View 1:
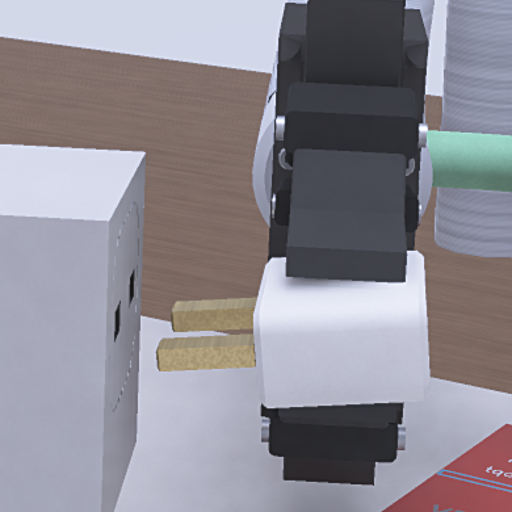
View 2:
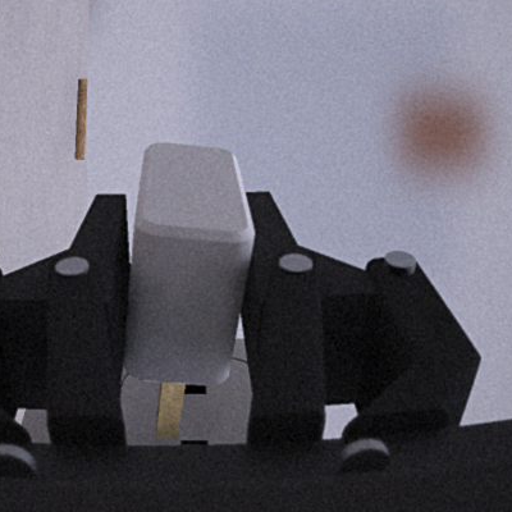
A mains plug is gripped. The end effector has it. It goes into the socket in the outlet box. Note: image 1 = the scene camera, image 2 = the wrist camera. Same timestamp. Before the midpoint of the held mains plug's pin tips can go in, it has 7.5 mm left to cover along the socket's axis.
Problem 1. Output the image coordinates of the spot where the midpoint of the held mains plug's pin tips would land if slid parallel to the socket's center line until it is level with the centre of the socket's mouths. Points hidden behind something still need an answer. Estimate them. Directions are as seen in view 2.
(168, 416)
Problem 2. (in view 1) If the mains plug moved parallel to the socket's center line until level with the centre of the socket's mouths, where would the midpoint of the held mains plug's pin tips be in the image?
(124, 333)
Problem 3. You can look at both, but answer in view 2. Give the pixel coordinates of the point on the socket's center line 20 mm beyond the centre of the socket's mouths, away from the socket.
(194, 343)
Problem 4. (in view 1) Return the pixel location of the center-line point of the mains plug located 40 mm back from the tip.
(388, 324)
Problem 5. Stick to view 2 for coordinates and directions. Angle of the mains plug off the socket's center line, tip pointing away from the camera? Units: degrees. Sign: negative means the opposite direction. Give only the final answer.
-1
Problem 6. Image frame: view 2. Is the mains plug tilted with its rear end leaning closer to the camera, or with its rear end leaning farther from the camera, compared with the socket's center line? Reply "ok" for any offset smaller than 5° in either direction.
ok
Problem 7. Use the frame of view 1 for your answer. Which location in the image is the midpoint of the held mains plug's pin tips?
(165, 335)
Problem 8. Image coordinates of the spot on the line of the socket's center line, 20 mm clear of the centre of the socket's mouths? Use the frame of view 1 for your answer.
(236, 310)
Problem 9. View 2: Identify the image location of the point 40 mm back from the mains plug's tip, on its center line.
(189, 216)
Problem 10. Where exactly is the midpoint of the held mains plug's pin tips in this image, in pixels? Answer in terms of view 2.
(167, 391)
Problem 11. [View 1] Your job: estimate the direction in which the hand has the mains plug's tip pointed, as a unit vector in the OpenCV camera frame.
[-0.99, 0.05, 0.09]
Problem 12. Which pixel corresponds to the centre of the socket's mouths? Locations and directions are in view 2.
(194, 416)
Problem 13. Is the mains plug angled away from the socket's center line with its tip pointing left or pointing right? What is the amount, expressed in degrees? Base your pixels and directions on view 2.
left, 7°
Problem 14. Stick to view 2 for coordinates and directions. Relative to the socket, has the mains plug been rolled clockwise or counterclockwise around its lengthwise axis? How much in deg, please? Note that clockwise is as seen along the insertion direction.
counterclockwise, 1°
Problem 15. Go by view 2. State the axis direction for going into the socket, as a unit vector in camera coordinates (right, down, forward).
[0.02, 0.91, 0.42]
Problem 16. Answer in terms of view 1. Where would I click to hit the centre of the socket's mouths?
(124, 303)
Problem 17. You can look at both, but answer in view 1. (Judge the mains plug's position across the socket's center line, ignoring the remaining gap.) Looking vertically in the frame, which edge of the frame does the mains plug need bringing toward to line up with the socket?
The top edge
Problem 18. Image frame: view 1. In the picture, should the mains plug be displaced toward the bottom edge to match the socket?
No
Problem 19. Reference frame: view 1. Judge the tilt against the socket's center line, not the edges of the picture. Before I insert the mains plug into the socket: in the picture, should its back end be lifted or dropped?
Dropped
